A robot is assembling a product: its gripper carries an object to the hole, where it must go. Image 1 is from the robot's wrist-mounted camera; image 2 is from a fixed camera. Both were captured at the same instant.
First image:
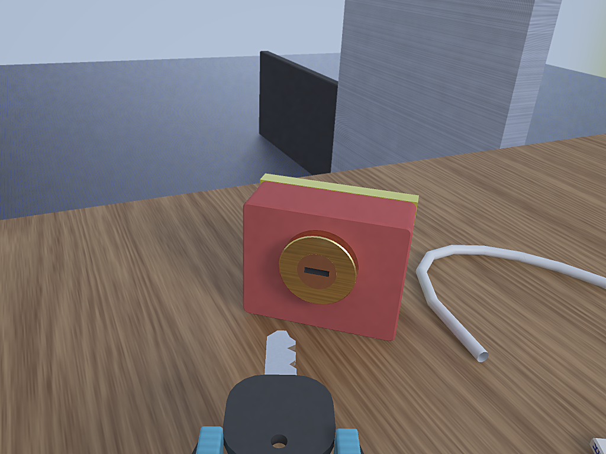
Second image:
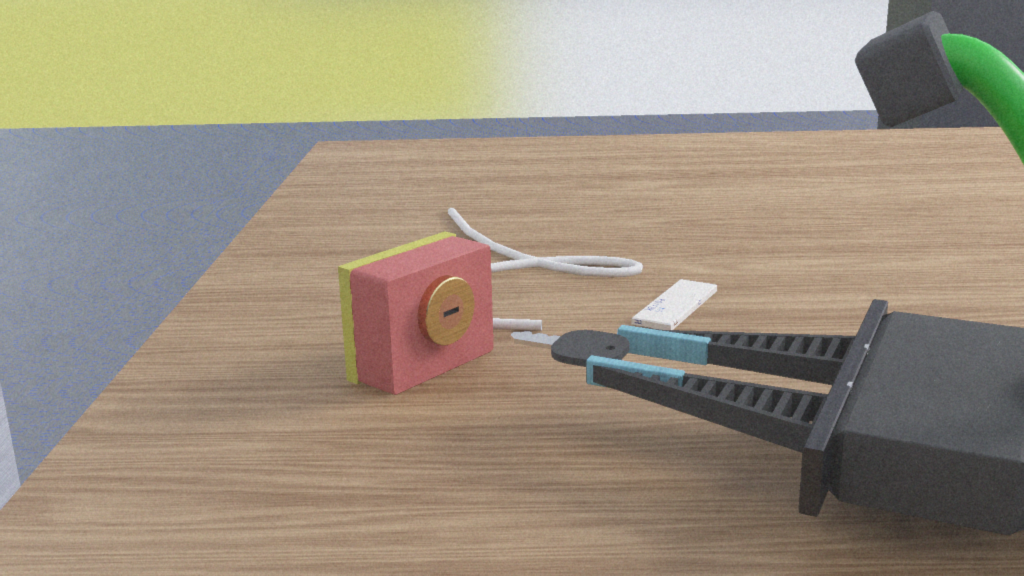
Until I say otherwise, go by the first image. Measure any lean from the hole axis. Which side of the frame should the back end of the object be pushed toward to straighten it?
Left
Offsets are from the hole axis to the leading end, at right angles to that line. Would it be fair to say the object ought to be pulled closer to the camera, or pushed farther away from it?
pulled
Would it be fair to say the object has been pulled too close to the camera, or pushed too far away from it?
pushed
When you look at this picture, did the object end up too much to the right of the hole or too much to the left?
left
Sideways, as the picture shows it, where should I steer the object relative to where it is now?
Further right
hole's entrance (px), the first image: (316, 271)
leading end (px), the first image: (281, 333)
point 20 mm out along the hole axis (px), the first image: (303, 302)
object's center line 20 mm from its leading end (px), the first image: (280, 379)
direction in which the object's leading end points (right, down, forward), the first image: [-0.01, -0.46, 0.89]
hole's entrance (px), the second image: (451, 311)
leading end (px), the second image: (512, 335)
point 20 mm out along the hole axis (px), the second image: (486, 322)
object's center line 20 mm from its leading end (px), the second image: (558, 343)
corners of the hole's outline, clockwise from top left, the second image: (443, 312), (458, 306), (459, 311), (443, 317)
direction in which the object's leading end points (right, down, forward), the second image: [-0.90, -0.12, 0.42]
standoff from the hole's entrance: 36.5 mm
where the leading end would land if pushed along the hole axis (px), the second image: (446, 315)
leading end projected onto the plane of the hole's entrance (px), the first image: (309, 272)
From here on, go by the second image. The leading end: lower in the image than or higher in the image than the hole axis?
lower
